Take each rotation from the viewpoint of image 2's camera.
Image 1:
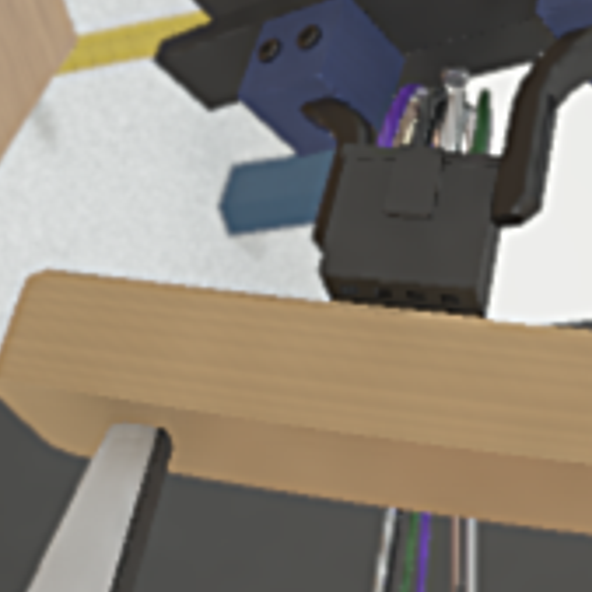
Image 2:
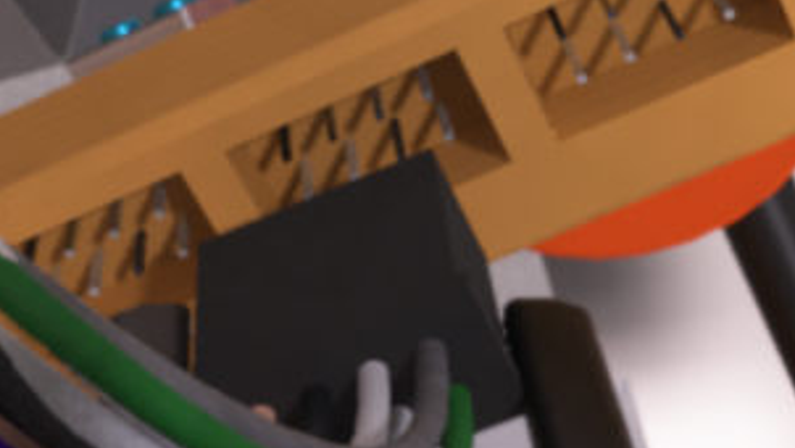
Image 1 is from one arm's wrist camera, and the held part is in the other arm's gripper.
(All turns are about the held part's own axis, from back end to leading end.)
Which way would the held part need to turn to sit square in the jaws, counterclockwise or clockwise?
Clockwise
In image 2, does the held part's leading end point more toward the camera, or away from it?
Away
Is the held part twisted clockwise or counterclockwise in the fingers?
Counterclockwise
